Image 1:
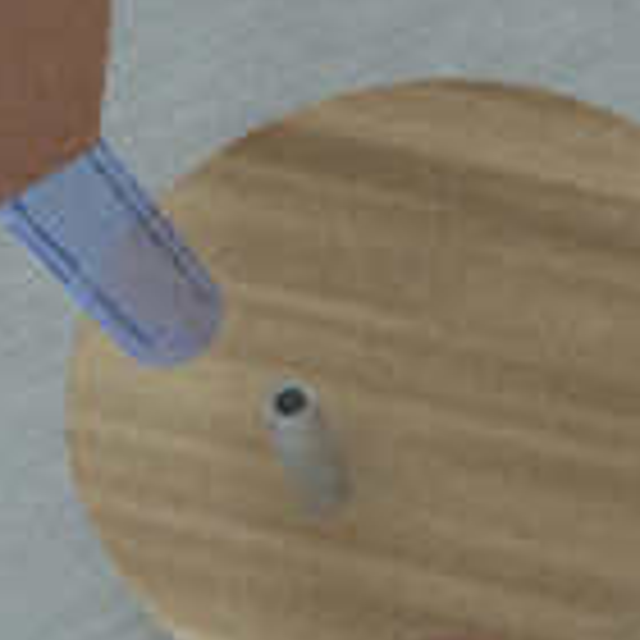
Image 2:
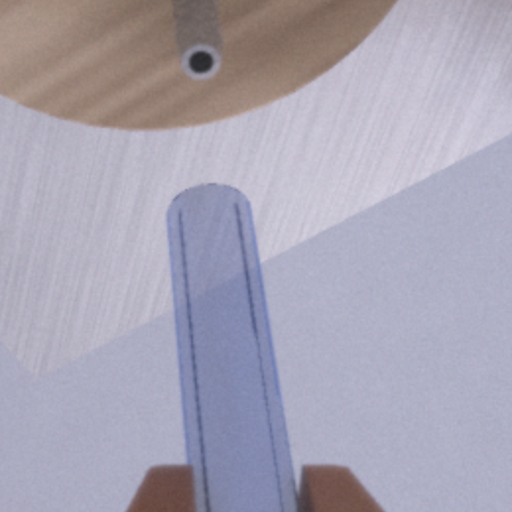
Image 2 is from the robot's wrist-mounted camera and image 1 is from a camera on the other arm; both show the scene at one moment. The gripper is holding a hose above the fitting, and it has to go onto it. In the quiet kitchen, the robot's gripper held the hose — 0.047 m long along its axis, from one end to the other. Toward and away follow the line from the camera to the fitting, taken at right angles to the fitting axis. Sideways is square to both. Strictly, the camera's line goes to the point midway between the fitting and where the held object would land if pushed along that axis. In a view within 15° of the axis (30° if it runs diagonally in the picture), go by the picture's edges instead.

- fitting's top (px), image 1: [290, 402]
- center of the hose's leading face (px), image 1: [172, 318]
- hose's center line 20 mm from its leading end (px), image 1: [64, 192]
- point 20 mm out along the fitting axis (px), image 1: [241, 271]
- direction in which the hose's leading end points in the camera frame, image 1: [0.11, 0.43, 0.90]
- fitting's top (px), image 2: [200, 62]
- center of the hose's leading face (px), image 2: [208, 213]
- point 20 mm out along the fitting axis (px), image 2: [210, 158]
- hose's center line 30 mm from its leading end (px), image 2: [240, 474]
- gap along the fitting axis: 20.0 mm
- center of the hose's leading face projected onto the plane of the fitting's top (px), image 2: [199, 113]
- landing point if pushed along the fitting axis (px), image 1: [228, 445]
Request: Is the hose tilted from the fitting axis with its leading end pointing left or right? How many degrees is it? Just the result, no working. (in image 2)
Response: left, 1 deg
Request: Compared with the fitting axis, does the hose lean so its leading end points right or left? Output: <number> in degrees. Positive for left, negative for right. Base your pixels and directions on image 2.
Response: 1
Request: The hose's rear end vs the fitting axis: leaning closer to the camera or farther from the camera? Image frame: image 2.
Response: farther
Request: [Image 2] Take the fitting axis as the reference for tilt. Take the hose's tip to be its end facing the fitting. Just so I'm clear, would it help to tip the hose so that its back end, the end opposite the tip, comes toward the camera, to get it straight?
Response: Yes
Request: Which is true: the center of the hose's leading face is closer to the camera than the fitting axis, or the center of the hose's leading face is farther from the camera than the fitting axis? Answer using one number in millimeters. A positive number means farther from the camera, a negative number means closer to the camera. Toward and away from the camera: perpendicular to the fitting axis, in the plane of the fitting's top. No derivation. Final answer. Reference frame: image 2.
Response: 6.3
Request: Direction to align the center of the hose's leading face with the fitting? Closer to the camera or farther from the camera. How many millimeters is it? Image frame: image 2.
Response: closer, 6.3 mm
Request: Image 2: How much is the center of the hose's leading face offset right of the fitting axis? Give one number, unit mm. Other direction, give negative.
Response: -0.7
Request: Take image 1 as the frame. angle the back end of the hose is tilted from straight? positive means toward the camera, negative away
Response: +5°
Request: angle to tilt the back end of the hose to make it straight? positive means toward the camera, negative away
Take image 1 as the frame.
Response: -5°
